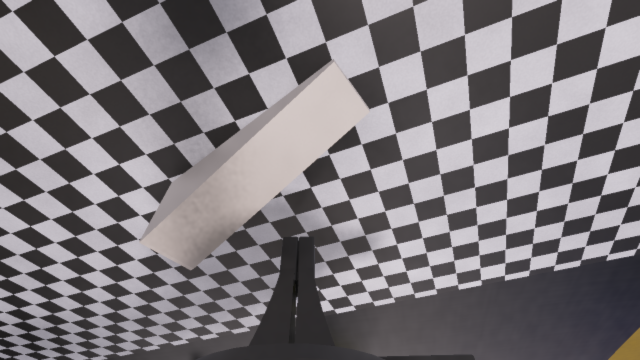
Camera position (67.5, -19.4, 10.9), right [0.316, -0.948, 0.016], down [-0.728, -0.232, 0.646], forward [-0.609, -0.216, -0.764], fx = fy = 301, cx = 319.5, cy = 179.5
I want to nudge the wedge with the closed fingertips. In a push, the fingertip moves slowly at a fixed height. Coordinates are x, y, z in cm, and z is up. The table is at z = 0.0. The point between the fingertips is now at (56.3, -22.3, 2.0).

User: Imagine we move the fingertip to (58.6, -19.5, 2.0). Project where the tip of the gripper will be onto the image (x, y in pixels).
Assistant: (250, 198)

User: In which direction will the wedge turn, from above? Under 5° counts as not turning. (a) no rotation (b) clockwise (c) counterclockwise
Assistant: c
